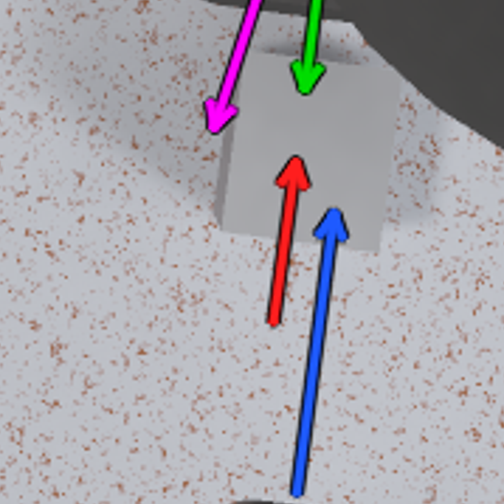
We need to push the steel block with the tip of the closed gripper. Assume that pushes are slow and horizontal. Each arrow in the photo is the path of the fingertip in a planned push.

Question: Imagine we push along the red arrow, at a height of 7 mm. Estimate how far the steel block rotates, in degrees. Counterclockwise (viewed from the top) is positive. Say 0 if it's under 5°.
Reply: 0
